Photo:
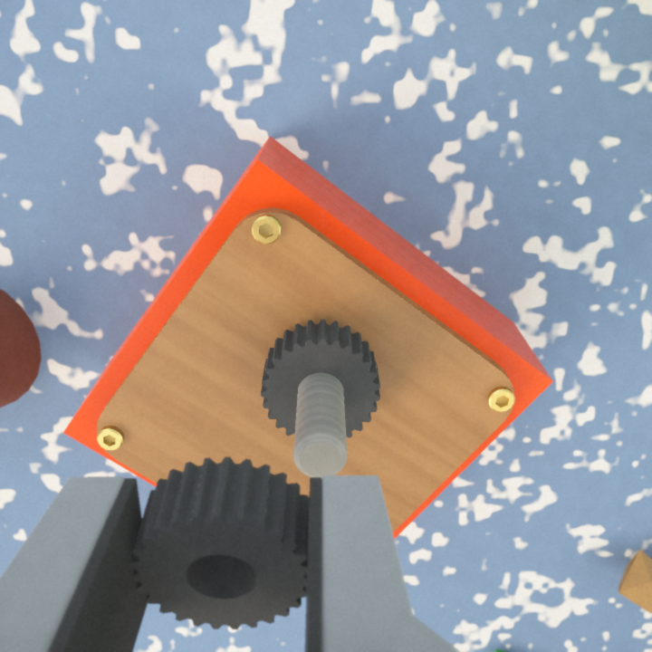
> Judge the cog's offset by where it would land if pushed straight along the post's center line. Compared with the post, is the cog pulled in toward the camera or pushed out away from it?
Pulled in
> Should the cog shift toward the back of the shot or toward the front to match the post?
Toward the back
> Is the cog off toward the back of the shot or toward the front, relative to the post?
Toward the front
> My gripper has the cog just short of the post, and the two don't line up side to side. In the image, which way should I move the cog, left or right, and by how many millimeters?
Right, 15 mm
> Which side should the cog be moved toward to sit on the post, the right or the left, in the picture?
right
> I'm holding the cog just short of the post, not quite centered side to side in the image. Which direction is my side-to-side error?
Leftward.
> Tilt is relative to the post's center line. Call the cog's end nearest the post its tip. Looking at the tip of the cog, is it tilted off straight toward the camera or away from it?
Toward
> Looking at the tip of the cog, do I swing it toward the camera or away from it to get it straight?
Away
